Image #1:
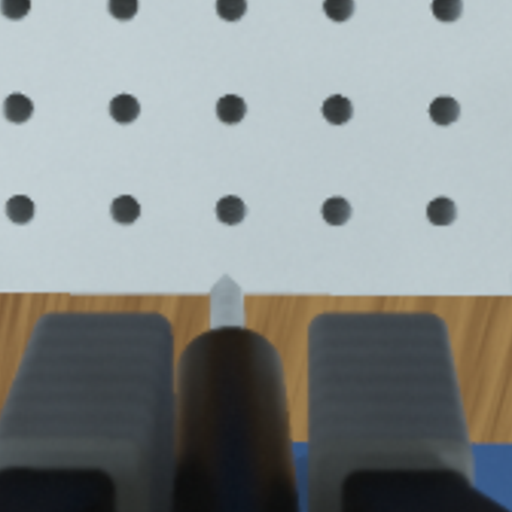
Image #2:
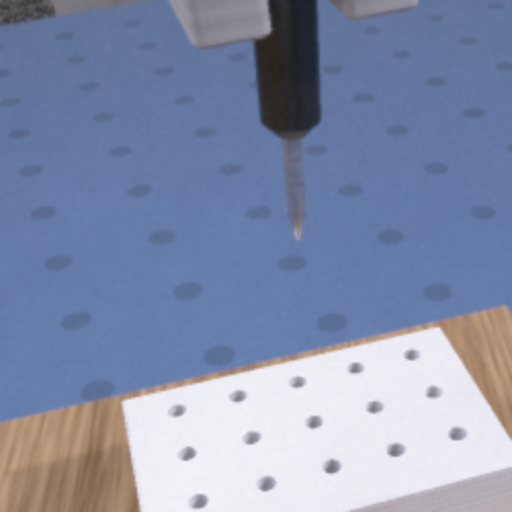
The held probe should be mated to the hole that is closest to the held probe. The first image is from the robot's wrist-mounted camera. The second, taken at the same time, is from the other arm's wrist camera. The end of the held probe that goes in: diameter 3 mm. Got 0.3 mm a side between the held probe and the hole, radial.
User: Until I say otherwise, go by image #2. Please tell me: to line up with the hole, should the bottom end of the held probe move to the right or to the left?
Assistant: left

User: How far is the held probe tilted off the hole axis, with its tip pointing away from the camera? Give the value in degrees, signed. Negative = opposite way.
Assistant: 0

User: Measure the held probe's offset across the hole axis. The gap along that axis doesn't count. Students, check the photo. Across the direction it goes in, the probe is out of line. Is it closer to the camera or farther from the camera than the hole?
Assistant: Closer

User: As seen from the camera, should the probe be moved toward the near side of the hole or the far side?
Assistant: far

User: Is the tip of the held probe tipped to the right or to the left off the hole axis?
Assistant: left

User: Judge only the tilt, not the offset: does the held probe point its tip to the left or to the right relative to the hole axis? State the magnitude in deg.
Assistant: left, 2 degrees
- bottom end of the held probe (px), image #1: (225, 274)
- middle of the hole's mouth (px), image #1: (230, 109)
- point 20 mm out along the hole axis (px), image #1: (226, 170)
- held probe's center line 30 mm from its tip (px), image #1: (233, 454)
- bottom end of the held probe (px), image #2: (298, 239)
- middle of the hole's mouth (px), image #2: (313, 421)
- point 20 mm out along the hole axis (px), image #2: (304, 338)
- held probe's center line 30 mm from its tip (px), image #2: (285, 31)
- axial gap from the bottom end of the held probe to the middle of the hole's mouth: 40.8 mm
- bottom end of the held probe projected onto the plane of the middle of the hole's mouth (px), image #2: (318, 427)
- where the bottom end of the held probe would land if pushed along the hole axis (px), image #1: (233, 126)
